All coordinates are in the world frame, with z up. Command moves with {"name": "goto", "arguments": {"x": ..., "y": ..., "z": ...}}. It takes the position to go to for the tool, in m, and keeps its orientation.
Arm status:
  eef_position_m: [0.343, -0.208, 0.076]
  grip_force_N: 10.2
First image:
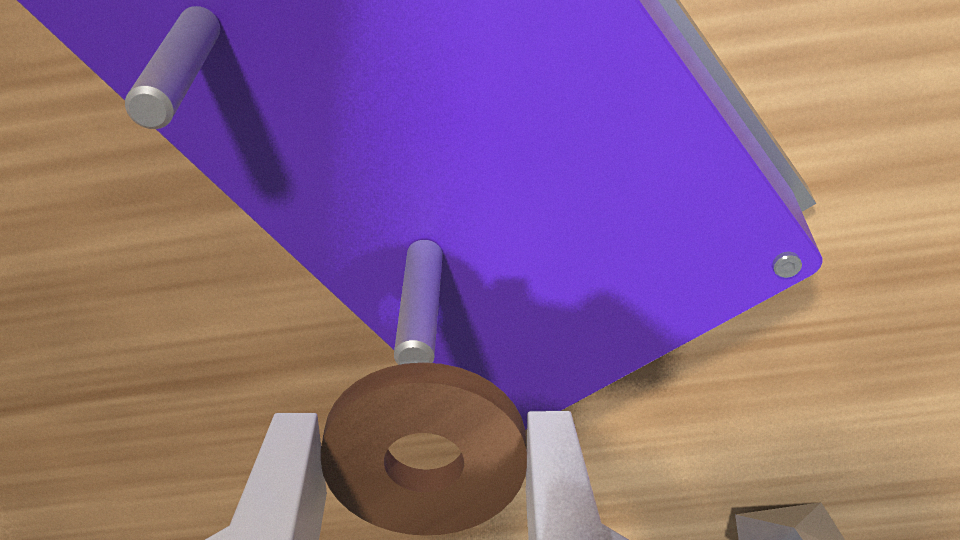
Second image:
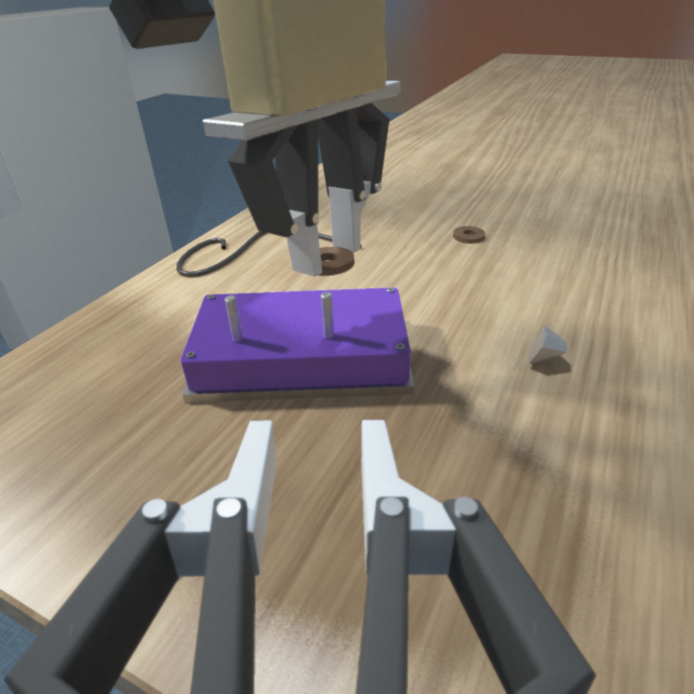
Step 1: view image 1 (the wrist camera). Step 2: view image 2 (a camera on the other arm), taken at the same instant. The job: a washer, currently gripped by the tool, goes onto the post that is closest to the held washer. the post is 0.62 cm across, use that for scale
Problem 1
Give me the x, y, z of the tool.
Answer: [0.343, -0.208, 0.076]

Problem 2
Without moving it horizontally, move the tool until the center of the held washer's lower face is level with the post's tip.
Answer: {"name": "goto", "arguments": {"x": 0.343, "y": -0.208, "z": 0.059}}
